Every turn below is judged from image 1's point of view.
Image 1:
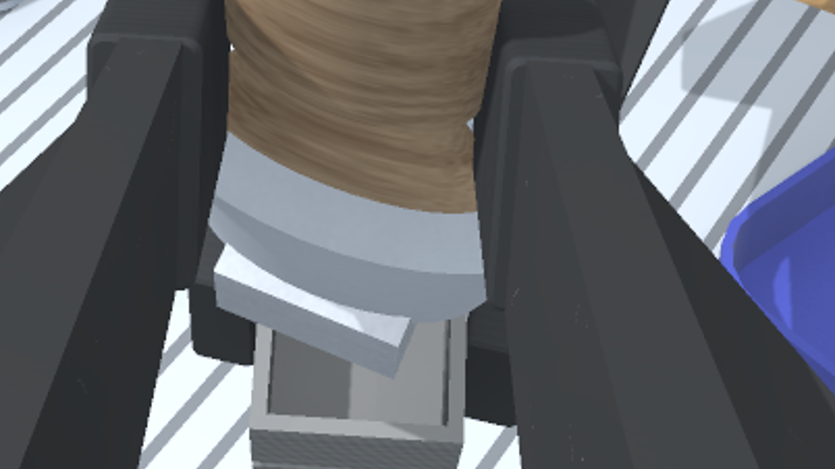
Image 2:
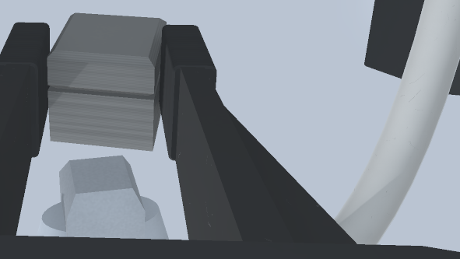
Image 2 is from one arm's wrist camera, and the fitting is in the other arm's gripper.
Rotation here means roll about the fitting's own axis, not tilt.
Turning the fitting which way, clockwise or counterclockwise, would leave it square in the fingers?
Counterclockwise
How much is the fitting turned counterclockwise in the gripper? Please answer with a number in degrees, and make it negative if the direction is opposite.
-19.5
